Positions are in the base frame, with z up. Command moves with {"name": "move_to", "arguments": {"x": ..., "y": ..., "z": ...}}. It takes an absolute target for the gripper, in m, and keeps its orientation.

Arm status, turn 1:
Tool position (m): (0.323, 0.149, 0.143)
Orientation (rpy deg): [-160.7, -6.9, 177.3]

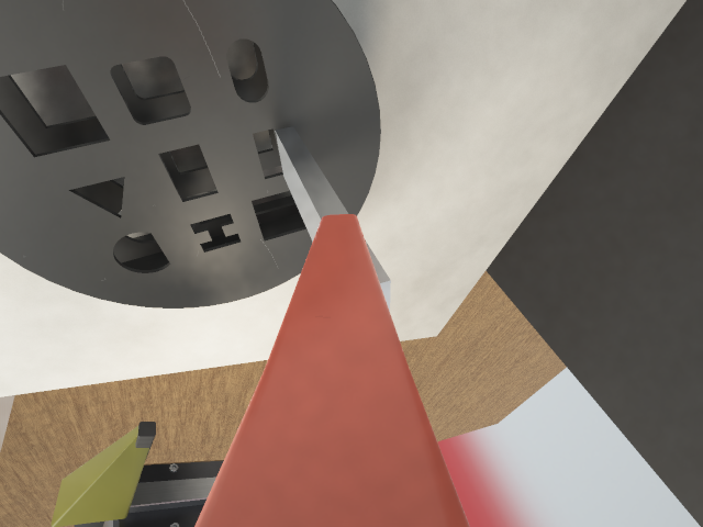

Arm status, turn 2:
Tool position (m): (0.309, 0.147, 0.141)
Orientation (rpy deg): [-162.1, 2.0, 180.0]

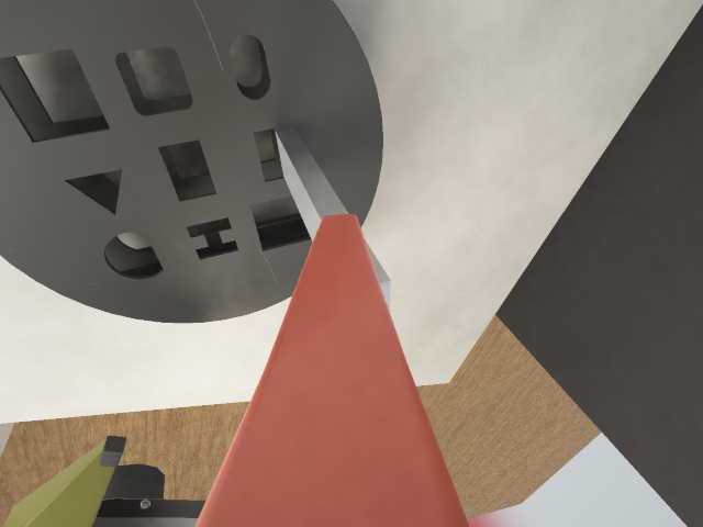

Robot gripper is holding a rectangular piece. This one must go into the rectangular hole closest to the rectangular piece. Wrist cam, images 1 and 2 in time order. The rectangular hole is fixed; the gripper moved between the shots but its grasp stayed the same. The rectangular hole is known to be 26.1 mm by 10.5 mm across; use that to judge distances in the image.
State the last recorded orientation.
[-162.1, 2.0, 180.0]

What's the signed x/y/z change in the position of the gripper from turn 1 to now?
(-0.014, -0.002, -0.002)

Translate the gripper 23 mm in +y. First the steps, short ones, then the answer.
Now at (0.309, 0.147, 0.141)
Move by (0.000, 0.023, 0.000)
x: 0.309 + 0.000 = 0.309
y: 0.147 + 0.023 = 0.170
z: 0.141 + 0.000 = 0.141
Answer: {"name": "move_to", "arguments": {"x": 0.309, "y": 0.170, "z": 0.141}}
